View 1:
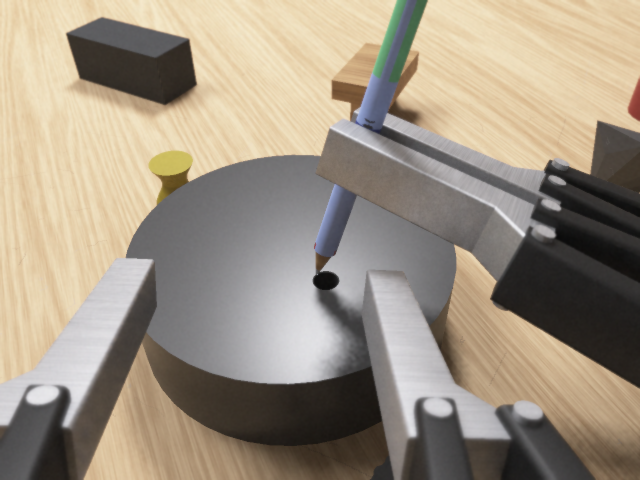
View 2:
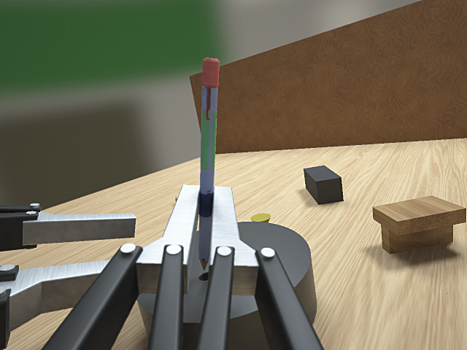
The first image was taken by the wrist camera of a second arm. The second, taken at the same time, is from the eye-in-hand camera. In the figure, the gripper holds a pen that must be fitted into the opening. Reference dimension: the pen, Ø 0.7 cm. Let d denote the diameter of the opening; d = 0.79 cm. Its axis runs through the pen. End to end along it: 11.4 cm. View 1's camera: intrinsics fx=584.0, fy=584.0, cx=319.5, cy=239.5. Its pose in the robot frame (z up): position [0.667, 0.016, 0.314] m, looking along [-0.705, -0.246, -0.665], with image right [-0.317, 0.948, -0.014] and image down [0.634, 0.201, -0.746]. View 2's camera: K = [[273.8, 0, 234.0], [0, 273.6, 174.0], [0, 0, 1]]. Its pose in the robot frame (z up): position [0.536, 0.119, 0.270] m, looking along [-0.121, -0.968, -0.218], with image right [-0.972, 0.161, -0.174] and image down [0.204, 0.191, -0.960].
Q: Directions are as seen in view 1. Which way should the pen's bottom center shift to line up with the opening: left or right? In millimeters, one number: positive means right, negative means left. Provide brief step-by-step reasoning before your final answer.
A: Bottom at (316, 274), opening at (325, 280)
Gap along the axis ≈ 2.3 mm
Pushed straight in, it lands at (316, 279)
Its miss has a component of 9.3 px left
Scale that way ≈ 3.18 px/mm
Offset = 9.3 / 3.18 = 2.9 mm
So: 2.9
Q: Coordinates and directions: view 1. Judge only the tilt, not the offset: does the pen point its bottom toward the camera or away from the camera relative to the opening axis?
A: toward
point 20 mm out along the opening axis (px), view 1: (325, 232)
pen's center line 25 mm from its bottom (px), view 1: (339, 208)
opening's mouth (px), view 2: (205, 276)
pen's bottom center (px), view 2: (204, 270)
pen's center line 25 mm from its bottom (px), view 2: (205, 235)
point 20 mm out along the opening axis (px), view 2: (198, 244)
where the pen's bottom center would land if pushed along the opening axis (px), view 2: (204, 273)
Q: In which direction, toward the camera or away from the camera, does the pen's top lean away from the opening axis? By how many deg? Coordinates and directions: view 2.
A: toward, 14 degrees
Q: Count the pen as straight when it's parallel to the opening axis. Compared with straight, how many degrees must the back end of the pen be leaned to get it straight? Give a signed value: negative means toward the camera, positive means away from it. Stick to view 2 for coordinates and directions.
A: +14°
